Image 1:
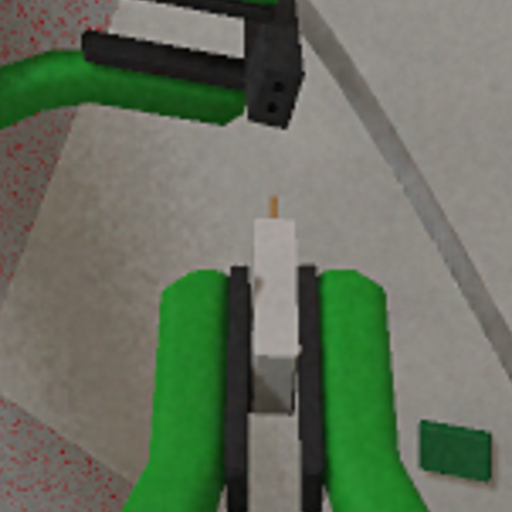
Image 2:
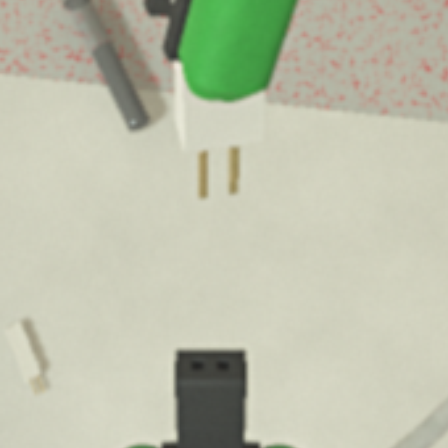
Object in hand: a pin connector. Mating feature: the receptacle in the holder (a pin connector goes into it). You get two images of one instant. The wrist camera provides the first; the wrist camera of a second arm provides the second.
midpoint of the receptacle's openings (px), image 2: (210, 364)
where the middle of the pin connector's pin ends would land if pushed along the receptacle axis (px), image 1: (265, 101)
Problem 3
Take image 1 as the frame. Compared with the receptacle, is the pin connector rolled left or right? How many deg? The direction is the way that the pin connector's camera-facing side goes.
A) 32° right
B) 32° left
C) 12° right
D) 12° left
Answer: D
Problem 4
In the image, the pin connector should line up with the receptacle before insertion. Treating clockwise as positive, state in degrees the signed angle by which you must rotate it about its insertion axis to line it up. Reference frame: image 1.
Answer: +12°
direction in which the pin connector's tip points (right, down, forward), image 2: [-0.01, 0.65, 0.76]
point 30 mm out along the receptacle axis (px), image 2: (210, 119)
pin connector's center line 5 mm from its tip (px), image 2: (218, 146)
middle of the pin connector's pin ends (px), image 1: (272, 211)
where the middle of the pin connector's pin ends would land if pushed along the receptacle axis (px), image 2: (216, 372)
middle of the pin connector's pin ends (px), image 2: (217, 193)
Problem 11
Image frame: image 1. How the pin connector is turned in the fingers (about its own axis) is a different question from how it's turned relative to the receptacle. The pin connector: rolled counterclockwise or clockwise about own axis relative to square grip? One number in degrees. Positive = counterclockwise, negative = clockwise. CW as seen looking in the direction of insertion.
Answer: -4
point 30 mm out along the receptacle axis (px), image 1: (287, 247)
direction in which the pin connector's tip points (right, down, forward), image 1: [-0.02, -0.44, 0.90]
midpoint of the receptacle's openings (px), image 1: (275, 98)
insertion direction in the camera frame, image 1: [-0.05, -0.45, 0.89]
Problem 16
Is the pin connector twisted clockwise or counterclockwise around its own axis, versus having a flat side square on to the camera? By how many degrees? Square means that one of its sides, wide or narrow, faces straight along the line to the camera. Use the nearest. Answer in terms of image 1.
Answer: Can't tell exactly from this view: probably between 21° clockwise and 8° counterclockwise. A closer look or another angle would help.
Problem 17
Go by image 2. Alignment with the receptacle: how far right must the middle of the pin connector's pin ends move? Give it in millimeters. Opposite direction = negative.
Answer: -0.6
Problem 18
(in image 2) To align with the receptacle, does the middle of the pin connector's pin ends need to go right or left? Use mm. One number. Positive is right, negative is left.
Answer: -0.6
